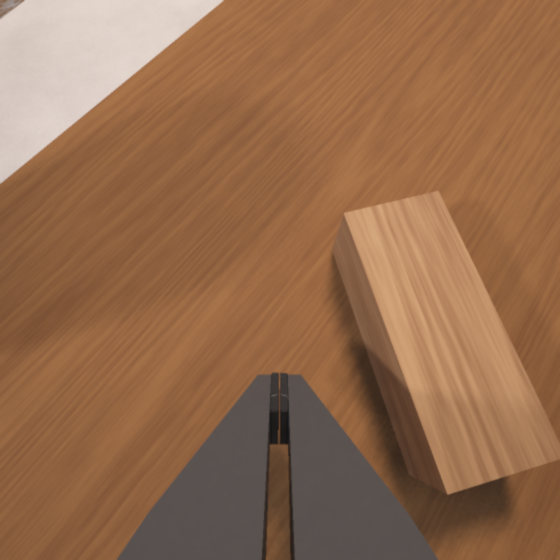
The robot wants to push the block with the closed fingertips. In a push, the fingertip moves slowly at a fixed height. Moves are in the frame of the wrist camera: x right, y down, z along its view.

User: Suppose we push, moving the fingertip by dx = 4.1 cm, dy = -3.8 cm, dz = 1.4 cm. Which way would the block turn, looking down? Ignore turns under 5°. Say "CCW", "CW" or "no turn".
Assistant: CW

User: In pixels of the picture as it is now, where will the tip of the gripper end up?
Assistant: (405, 259)

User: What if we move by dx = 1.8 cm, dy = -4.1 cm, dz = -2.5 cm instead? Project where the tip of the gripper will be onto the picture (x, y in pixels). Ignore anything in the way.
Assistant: (359, 235)

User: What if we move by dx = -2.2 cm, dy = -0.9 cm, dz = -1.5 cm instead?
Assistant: (191, 367)

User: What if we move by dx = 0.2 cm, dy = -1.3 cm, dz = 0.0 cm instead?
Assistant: (284, 342)

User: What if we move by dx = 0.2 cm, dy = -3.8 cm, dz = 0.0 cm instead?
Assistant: (284, 256)
